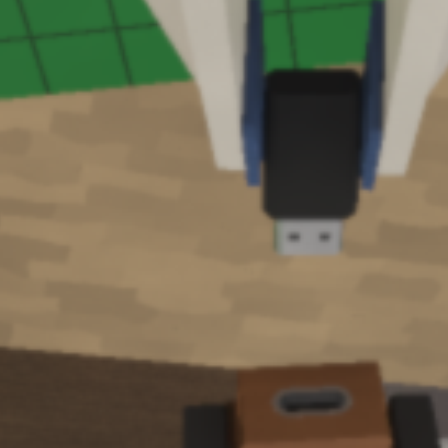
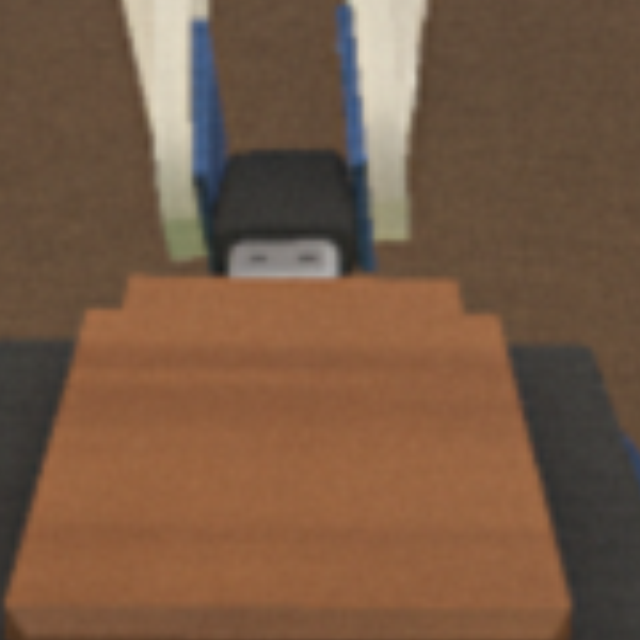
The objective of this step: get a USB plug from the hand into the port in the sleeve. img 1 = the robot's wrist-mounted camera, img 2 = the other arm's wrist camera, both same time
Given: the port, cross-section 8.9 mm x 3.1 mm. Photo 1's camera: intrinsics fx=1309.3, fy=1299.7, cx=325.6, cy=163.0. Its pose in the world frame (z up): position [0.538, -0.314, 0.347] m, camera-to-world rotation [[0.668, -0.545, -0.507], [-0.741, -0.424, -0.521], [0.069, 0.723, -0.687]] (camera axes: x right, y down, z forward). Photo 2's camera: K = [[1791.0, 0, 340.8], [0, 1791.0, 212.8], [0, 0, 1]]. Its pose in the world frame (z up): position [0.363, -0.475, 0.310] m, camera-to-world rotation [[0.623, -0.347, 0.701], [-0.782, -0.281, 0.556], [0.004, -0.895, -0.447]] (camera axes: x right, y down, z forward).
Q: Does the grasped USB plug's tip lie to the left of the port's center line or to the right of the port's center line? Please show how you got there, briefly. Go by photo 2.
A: Tip at [282, 291], port at [292, 377]
Gap along the axis ≈ 23.6 mm
Pushed straight in, it lands at [278, 442]
Its miss has a component of 12.0 px left
Scale that way ≈ 16.46 px/mm
Offset = 12.0 / 16.46 = 0.7 mm
Answer: Left
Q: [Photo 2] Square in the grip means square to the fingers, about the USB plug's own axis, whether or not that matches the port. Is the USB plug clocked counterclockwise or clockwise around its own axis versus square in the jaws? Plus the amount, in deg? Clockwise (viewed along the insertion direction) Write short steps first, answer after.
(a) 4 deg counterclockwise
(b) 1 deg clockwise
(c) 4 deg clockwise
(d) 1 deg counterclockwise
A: Across its tip, its midline runs from [227, 292] to [338, 289]
Square in the fingers, that would run from [227, 295] to [338, 286]
So it's rolled about 4° counterclockwise
Answer: a
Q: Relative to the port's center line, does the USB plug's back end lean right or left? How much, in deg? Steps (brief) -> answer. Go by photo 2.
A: Tip at [282, 291]
20 mm back along its center line: [285, 197]
If it were straight, that would be at [285, 197]
The difference has a component of 0.0 px right
At about 11.91 px/mm, that's 0.0 / 11.91 = 0.0 mm
Its back end leans asin(0.0 / 20) = 0° that way
Answer: 0 deg
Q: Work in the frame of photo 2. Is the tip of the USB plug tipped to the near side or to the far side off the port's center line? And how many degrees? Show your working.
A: Tip at [282, 291]
20 mm back along its center line: [285, 197]
If it were straight, that would be at [285, 197]
The difference has a component of 0.0 px to the far side
At about 11.18 px/mm, that's 0.0 / 11.18 = 0.0 mm
Its back end leans asin(0.0 / 20) = 0° that way
Answer: 0 deg
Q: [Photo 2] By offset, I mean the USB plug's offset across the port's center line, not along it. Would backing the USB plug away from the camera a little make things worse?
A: Yes
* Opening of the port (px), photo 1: [312, 401]
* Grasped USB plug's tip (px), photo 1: [308, 249]
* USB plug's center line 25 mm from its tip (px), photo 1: [313, 85]
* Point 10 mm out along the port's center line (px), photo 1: [314, 350]
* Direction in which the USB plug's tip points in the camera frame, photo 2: [0.02, 0.35, -0.94]
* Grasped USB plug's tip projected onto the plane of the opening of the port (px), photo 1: [303, 375]
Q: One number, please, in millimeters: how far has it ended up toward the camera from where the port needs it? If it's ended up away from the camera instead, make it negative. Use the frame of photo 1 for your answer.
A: -4.3 mm
